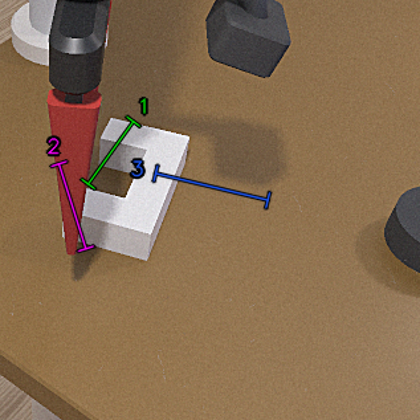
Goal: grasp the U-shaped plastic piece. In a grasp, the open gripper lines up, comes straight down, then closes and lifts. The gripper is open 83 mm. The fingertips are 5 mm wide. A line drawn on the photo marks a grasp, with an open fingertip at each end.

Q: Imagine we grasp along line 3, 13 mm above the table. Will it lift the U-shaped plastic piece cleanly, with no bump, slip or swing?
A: No
